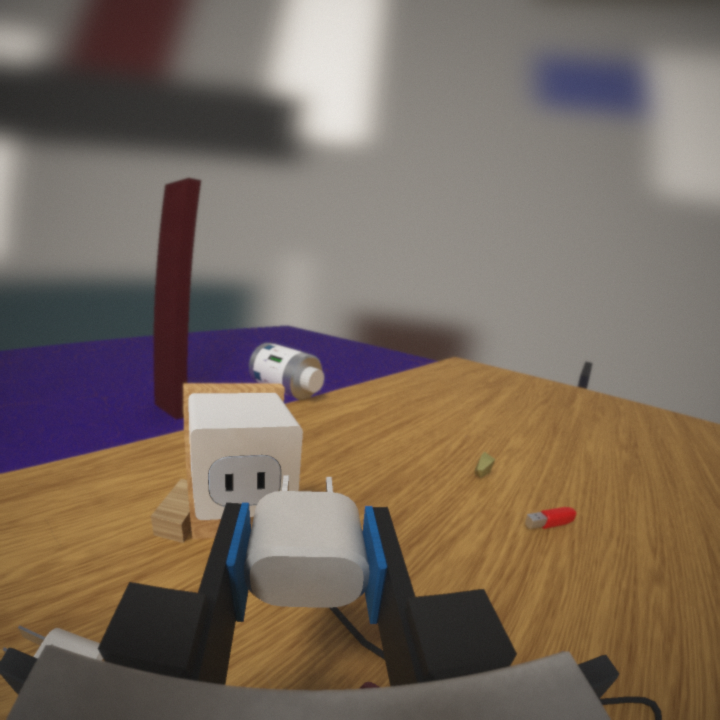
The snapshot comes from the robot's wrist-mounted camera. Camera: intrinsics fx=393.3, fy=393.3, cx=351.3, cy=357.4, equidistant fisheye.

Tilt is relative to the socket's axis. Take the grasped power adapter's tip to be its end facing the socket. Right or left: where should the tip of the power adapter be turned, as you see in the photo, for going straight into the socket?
left
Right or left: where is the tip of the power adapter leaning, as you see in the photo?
right
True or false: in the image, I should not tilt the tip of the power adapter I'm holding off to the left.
False
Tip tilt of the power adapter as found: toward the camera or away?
As found, the tip is tilted 7° away from the camera.
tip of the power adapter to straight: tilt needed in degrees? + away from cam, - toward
-7°
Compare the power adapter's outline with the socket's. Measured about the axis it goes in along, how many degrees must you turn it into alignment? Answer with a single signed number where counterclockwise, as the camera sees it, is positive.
-3 degrees
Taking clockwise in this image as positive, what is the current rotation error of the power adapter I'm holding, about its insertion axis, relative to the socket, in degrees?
-3°
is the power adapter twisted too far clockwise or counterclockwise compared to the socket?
counterclockwise
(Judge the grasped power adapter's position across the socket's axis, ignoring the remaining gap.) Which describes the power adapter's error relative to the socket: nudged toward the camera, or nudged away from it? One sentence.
It's nudged toward the camera.
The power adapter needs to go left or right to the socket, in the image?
Left
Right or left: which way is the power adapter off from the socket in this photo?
It's off to the right.
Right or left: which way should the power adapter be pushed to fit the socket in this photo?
It should be pushed to the left.
